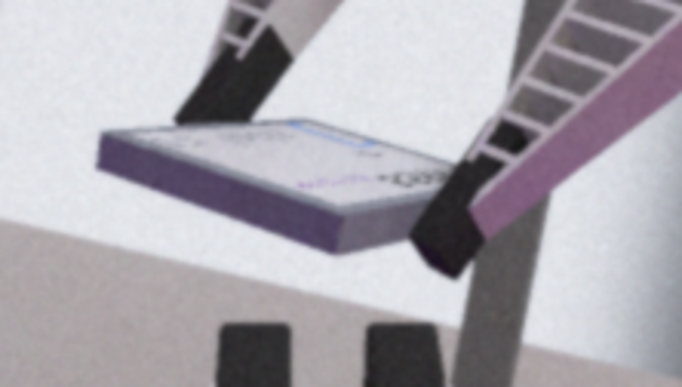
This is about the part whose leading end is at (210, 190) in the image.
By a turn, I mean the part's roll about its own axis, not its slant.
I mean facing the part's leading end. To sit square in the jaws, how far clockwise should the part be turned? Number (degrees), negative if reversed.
5
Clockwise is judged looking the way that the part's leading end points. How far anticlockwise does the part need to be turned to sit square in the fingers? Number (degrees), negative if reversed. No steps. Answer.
5
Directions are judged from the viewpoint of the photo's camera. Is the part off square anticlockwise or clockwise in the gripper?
anticlockwise
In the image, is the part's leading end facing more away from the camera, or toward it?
toward
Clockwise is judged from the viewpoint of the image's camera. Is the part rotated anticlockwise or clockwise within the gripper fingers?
anticlockwise
